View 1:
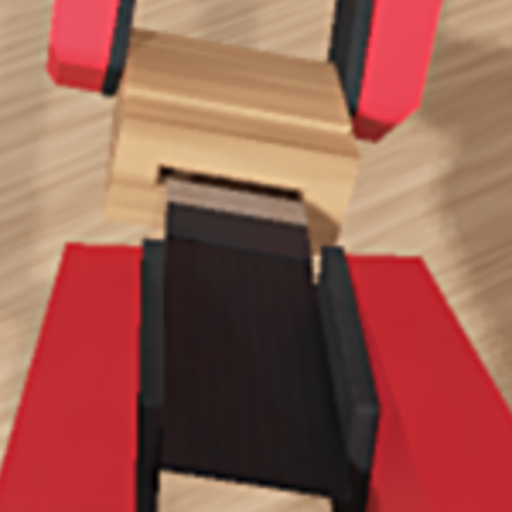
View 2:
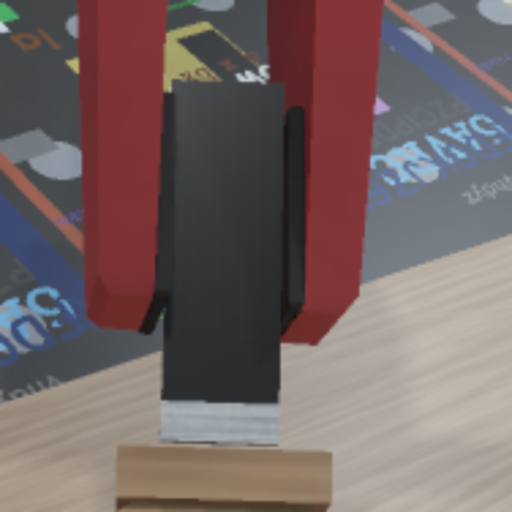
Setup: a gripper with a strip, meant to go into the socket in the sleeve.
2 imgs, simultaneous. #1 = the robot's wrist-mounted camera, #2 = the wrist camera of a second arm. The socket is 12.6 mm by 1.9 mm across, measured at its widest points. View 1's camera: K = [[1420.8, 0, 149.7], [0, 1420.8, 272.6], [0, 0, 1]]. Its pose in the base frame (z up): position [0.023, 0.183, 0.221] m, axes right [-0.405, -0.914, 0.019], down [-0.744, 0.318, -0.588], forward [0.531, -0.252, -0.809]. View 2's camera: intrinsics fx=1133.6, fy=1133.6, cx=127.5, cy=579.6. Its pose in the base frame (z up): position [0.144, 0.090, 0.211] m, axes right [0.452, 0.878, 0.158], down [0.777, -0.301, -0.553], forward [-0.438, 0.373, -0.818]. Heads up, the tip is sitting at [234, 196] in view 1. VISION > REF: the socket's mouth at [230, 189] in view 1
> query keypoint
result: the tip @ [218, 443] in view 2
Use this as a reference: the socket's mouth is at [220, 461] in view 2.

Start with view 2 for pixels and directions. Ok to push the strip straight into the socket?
Yes. It's lined up and straight, so push it straight in.

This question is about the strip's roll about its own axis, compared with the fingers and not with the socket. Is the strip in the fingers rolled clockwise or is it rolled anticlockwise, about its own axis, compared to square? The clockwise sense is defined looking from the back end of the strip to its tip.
Clockwise
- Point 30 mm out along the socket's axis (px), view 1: [247, 386]
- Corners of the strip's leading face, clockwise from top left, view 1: [167, 179], [303, 203], [300, 214], [165, 190]
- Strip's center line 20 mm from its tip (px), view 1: [244, 320]
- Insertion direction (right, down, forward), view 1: [0.01, -0.49, 0.87]
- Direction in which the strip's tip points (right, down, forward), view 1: [0.02, -0.49, 0.87]
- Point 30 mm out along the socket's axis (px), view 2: [226, 179]
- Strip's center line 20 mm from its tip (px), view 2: [223, 253]
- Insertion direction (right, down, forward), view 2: [-0.03, 0.99, -0.16]
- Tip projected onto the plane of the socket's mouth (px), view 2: [218, 461]
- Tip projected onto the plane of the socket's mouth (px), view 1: [233, 187]

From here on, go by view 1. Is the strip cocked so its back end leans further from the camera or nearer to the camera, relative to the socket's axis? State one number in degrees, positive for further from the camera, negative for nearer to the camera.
0

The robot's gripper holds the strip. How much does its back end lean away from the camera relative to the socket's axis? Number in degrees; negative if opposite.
0
